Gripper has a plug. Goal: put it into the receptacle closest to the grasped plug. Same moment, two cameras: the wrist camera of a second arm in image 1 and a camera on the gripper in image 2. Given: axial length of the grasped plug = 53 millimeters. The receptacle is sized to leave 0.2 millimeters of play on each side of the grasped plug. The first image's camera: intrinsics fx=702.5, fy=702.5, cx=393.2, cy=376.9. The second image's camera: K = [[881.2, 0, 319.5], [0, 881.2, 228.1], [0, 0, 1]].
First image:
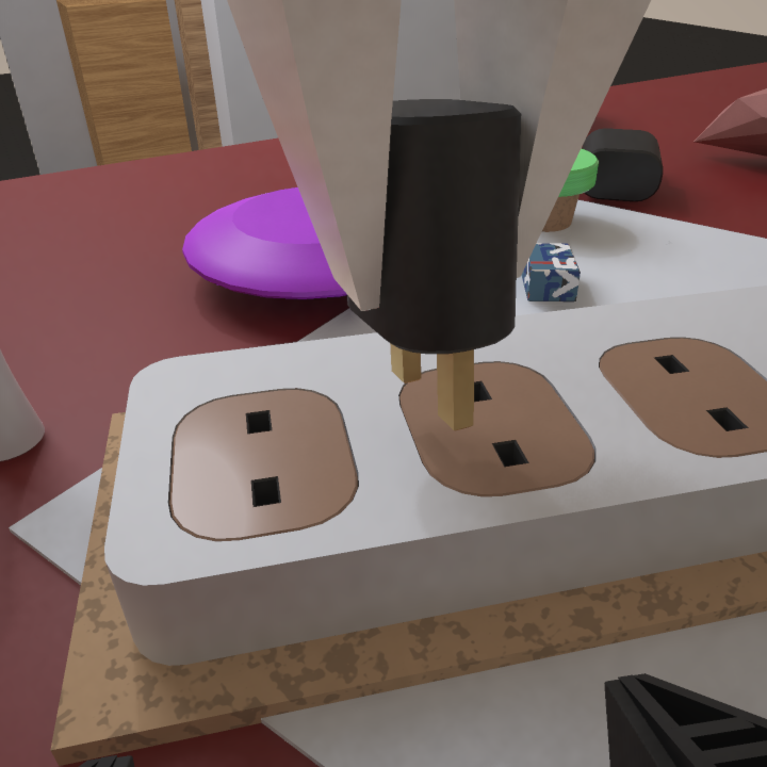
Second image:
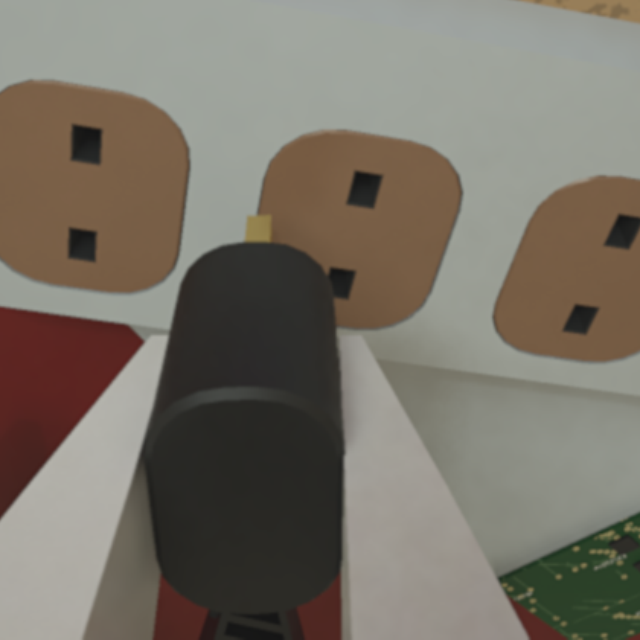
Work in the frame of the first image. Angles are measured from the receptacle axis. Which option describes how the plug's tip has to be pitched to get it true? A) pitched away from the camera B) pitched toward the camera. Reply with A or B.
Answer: A
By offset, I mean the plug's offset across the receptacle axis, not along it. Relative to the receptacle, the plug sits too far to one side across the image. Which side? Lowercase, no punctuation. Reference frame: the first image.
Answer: left
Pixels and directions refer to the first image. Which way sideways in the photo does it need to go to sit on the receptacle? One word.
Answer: right
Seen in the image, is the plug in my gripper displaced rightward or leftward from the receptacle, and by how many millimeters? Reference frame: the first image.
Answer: Leftward, 13 mm
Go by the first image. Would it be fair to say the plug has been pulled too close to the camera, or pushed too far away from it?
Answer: pulled
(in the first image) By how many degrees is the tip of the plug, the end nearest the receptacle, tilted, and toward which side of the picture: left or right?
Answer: 3° to the right
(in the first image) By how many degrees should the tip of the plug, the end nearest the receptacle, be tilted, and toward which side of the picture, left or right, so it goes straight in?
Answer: 3° to the left
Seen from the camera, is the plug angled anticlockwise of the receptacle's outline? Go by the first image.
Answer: Yes
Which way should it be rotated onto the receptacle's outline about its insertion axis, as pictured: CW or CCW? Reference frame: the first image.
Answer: CW
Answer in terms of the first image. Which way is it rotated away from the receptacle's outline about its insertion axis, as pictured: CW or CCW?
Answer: CCW
